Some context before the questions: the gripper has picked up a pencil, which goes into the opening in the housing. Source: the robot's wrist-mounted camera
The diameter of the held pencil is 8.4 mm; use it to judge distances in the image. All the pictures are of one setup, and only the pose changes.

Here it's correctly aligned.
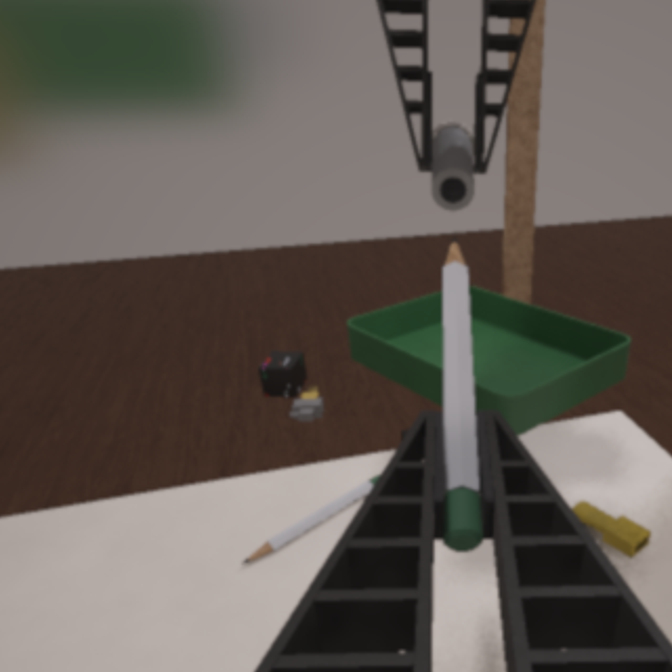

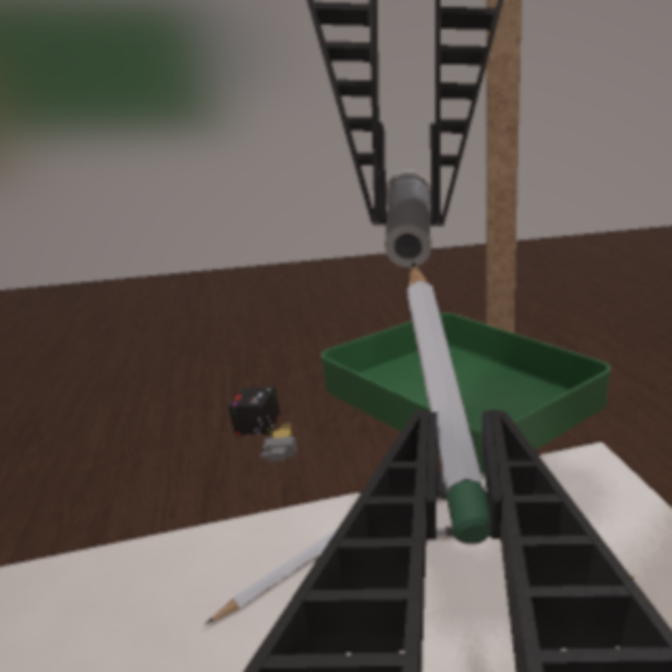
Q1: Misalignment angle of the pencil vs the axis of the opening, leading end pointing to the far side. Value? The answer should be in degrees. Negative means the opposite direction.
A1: 4.9

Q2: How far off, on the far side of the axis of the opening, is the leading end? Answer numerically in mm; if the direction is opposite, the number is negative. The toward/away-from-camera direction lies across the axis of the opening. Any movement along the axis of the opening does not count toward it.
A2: 1.5
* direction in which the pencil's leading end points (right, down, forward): [-0.17, -0.67, 0.73]
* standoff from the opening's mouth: 7.6 mm

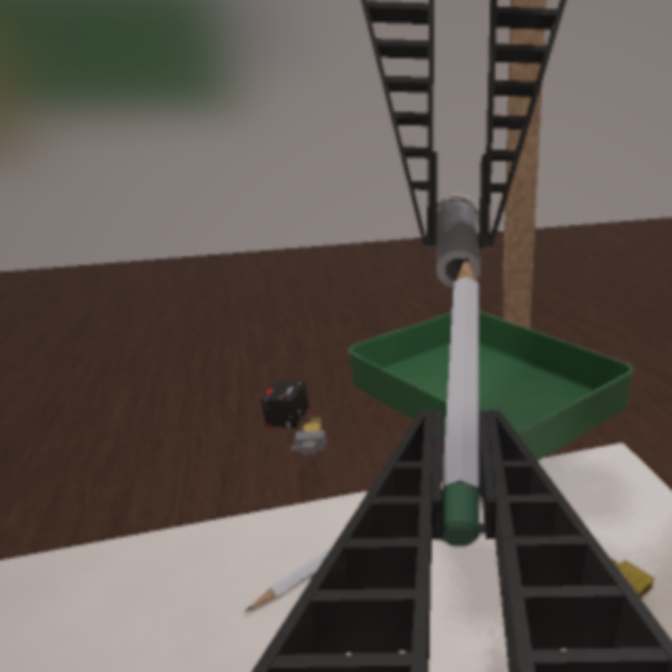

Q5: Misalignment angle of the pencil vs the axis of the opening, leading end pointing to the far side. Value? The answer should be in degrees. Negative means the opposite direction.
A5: 5.1

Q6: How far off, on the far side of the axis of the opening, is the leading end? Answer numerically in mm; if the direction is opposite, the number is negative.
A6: -11.8
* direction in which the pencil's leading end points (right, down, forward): [0.02, -0.69, 0.73]
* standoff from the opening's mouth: 11.2 mm

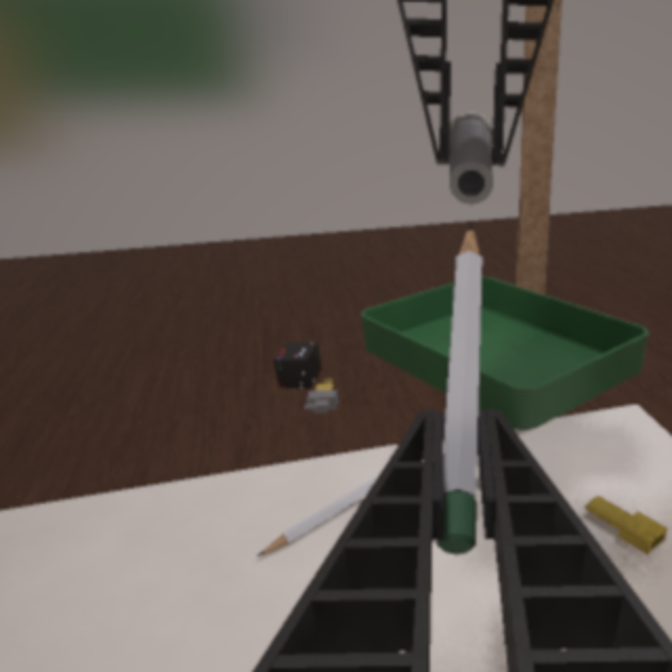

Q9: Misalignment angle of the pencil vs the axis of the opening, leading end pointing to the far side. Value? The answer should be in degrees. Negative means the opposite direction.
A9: -2.1

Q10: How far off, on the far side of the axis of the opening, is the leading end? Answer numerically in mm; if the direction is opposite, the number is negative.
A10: -1.8
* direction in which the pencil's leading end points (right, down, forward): [0.03, -0.78, 0.62]
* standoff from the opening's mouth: 30.7 mm

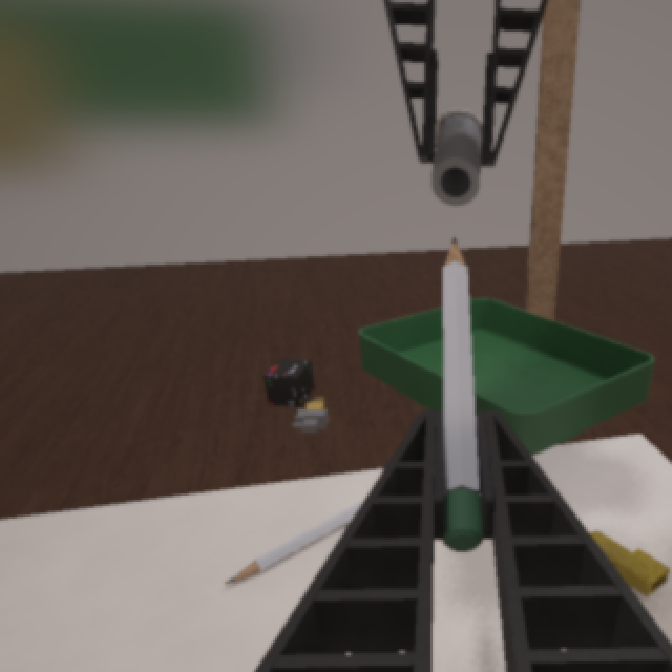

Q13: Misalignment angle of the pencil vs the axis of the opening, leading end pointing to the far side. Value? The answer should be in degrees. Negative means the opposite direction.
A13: -1.1

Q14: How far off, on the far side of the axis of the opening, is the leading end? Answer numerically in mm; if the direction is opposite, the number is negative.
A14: 13.4
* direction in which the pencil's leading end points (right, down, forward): [-0.03, -0.75, 0.67]
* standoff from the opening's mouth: 10.8 mm
